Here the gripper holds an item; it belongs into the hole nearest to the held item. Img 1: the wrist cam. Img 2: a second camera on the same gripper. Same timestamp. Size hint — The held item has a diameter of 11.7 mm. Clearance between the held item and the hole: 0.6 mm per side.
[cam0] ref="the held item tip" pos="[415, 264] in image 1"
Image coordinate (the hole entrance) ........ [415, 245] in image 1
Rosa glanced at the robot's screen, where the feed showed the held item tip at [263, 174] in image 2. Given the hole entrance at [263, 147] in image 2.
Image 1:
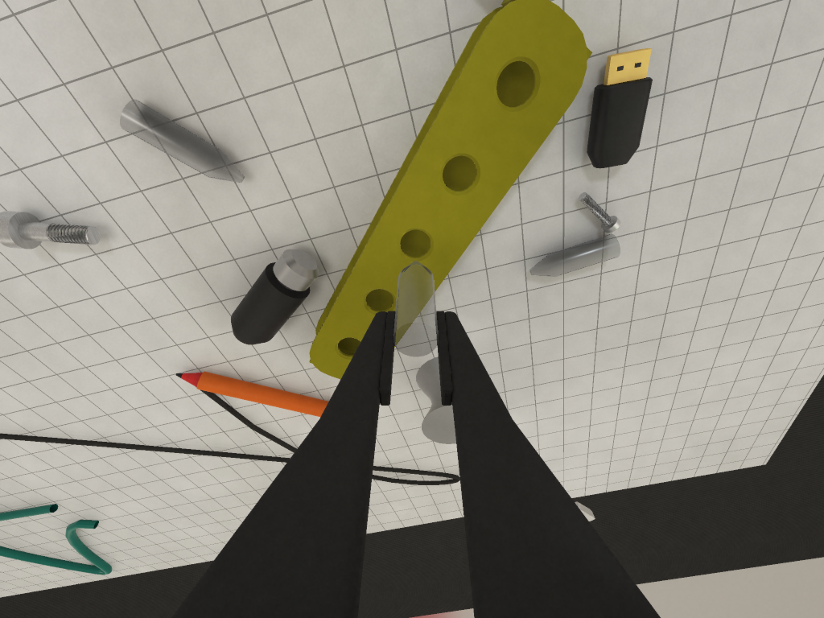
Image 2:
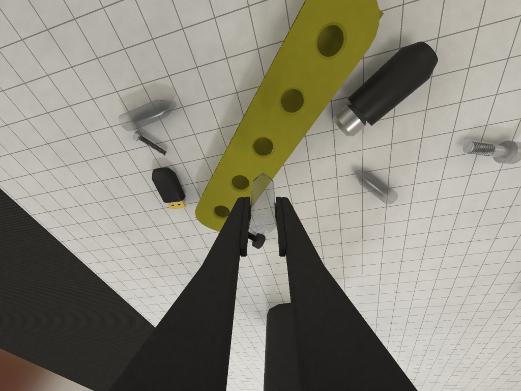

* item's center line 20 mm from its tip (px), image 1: [415, 296]
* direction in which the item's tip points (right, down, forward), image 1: [0.00, -0.59, 0.81]
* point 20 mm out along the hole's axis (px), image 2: [261, 161]
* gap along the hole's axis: 26 mm
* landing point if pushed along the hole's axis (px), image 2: [265, 154]
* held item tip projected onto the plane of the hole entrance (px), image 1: [412, 234]

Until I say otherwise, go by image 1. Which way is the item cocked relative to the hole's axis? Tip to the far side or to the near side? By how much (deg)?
0°

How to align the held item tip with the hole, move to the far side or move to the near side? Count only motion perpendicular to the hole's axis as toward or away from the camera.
far side

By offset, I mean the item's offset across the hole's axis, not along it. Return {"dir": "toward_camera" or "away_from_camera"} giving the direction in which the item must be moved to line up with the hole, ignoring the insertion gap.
{"dir": "away_from_camera"}

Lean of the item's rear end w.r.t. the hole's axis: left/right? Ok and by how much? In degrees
3° left

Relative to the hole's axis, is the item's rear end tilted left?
yes
